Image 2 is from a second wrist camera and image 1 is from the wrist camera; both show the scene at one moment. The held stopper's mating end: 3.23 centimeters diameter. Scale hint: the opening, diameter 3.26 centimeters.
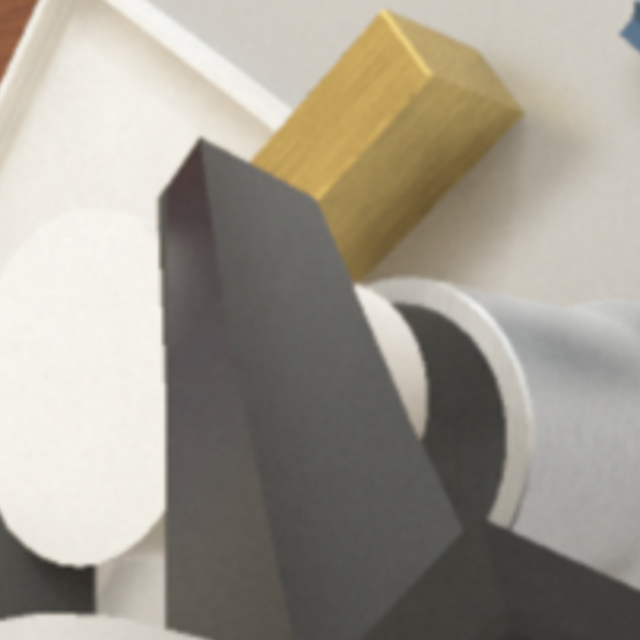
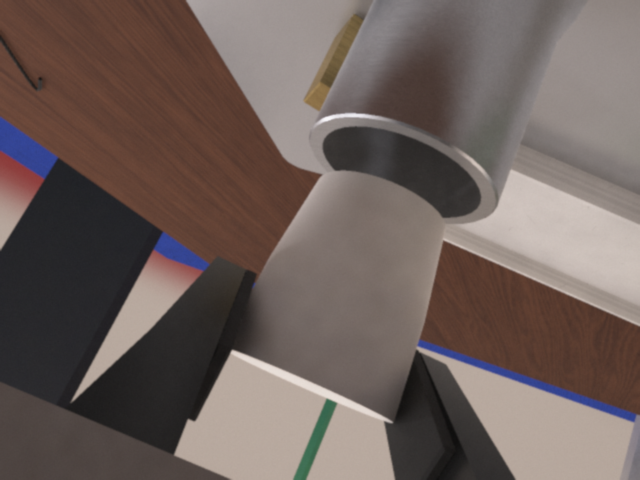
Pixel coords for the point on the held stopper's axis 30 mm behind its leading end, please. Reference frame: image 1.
(137, 390)
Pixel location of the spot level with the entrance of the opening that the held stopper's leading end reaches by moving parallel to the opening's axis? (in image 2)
(389, 186)
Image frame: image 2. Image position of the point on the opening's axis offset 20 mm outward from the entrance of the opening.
(359, 267)
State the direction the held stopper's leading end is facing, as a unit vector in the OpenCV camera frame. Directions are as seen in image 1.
[0.75, 0.11, 0.66]
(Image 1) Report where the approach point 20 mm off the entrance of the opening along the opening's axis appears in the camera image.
(272, 436)
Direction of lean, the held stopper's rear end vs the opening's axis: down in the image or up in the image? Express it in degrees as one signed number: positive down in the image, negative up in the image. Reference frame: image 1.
1
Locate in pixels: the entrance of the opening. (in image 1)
(389, 442)
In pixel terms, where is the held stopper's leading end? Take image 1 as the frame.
(329, 402)
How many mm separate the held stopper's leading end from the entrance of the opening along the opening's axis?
5 mm
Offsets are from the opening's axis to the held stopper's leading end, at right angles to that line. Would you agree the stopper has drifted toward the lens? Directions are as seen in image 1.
No
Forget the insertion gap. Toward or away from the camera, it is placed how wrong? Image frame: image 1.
Too far away from the camera
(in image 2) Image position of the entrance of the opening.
(398, 176)
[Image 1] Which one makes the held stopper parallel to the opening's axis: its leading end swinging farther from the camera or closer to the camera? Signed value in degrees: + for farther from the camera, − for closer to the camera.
-1
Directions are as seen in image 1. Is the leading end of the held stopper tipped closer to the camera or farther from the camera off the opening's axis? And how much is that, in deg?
farther, 1°
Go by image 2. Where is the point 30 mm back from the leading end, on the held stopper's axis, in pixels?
(323, 344)
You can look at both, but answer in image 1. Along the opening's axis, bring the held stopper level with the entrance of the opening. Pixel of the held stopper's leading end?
(357, 404)
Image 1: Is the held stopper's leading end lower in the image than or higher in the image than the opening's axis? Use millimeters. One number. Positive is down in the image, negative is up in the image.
-4
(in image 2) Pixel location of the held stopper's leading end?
(380, 208)
